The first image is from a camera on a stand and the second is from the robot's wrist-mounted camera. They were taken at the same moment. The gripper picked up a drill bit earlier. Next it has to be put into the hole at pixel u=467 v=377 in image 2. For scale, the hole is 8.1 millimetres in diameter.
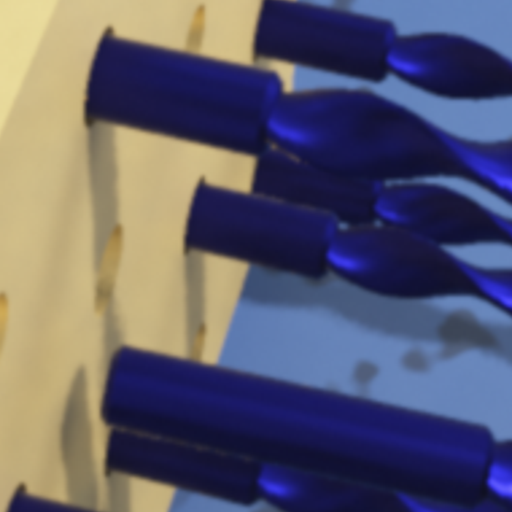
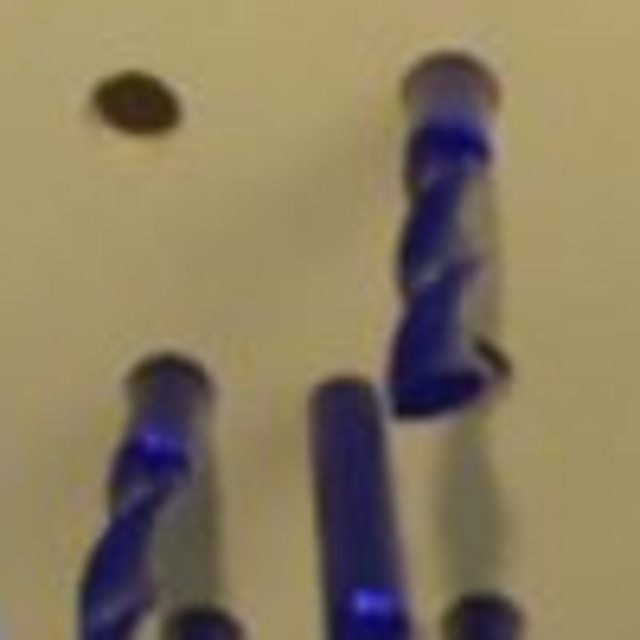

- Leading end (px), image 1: (106, 383)
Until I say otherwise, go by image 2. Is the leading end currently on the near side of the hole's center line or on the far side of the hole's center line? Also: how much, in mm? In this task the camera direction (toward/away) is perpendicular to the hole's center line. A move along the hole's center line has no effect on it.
Far side, 2 mm
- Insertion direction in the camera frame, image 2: [0.01, -0.60, 0.80]
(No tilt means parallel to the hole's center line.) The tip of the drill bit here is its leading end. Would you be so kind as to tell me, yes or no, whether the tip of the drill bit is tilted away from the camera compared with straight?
No
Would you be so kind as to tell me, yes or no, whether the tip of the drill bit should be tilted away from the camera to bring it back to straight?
Yes
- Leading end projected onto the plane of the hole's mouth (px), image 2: (345, 386)
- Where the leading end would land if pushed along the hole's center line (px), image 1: (70, 374)
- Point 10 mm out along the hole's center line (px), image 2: (466, 433)
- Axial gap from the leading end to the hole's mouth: 3 mm
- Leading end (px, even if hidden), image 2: (344, 402)
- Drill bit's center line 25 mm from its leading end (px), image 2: (362, 584)
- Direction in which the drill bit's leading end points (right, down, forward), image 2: [-0.10, -0.68, 0.73]
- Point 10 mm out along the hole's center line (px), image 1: (223, 298)
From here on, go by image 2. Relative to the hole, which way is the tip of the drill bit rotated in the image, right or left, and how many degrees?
Left, 6.3 degrees
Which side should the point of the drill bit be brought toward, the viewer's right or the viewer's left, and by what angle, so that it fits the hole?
The viewer's right, 6.3°
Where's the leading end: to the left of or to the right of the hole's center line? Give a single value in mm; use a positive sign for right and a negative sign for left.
-10
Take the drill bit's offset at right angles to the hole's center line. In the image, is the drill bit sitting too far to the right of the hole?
No
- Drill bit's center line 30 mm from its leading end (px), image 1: (470, 465)
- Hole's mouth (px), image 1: (109, 270)
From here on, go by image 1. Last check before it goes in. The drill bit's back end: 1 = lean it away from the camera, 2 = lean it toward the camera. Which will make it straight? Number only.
2
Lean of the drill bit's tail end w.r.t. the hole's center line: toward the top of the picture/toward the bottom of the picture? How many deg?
Up, 1.3 degrees
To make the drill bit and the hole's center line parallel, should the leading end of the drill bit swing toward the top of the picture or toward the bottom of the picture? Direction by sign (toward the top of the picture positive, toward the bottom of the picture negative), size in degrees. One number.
1.3
